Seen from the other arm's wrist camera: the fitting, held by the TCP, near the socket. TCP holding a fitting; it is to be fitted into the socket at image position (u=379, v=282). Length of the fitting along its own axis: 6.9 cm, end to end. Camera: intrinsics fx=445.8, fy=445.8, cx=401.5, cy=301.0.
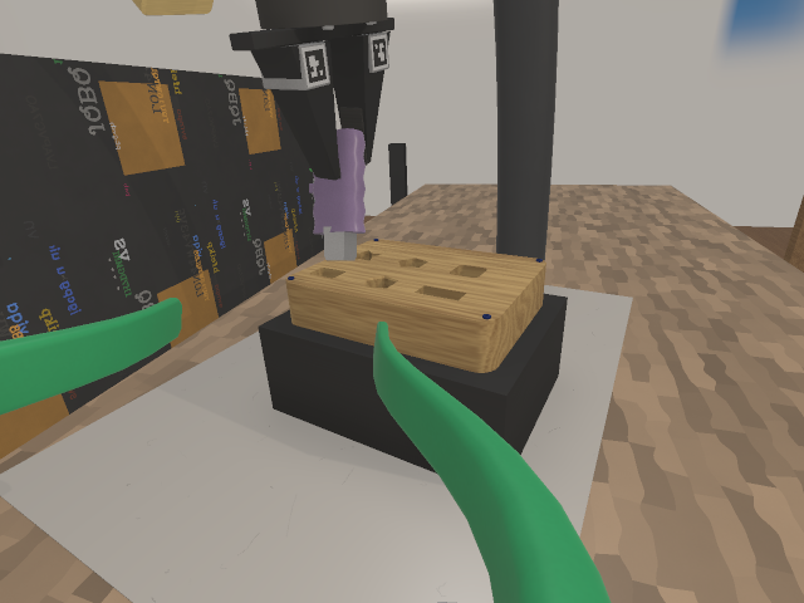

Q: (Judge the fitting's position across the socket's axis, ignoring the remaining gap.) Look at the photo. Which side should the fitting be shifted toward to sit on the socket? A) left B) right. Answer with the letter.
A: B
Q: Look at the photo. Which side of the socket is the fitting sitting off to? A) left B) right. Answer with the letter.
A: A
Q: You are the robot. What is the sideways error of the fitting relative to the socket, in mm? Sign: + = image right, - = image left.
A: -22.3 mm
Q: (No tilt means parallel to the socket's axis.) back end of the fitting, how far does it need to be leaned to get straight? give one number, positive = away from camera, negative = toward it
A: -19°
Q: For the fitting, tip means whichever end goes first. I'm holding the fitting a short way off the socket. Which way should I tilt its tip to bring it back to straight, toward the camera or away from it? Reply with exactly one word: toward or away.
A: away
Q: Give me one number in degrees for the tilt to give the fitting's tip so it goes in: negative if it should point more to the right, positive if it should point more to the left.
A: -4°
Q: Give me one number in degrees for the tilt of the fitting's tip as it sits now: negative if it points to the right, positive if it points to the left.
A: +4°
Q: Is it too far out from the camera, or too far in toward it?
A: Too far in toward the camera, 5.9 mm.
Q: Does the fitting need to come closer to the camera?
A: No.
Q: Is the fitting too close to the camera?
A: Yes.
